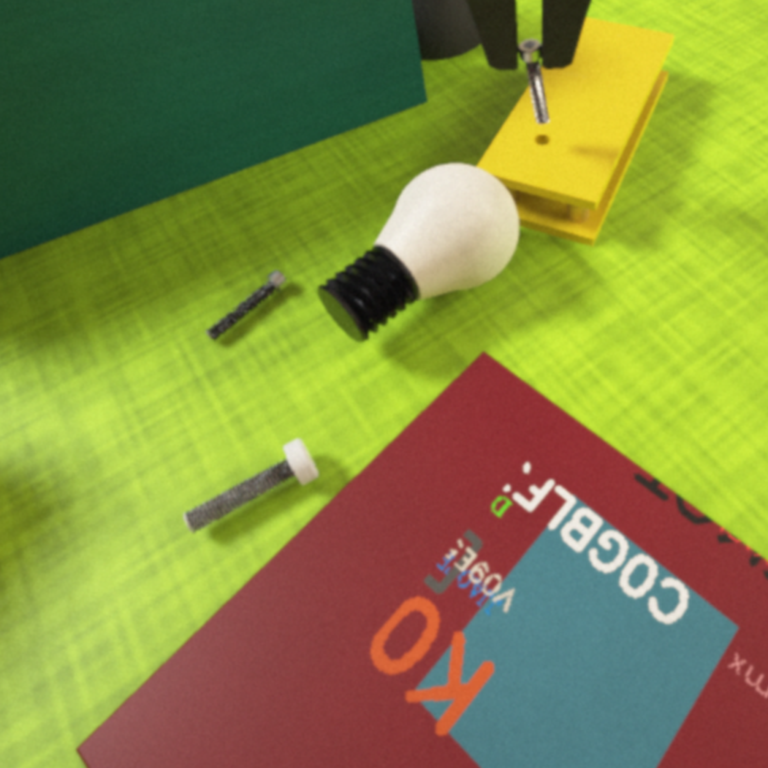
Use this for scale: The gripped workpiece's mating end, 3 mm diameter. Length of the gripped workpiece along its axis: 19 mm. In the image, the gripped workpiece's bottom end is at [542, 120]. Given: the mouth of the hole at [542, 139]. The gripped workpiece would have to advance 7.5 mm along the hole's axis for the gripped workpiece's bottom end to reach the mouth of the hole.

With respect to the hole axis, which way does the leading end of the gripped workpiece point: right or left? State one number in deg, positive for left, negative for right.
-8
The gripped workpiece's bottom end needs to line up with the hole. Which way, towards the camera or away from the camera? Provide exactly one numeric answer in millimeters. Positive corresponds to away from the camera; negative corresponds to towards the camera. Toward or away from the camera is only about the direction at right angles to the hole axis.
2.5
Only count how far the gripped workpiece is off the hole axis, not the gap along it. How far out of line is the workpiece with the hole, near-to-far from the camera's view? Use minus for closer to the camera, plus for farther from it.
-2.5 mm
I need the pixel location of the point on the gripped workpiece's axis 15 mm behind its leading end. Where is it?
[532, 62]
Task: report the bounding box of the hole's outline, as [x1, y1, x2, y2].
[534, 134, 550, 145]
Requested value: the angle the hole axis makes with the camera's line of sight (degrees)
49°
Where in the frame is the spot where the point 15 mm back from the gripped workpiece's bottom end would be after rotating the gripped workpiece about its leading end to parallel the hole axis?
[542, 61]
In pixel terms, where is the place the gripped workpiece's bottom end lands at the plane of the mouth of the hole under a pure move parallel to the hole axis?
[543, 146]
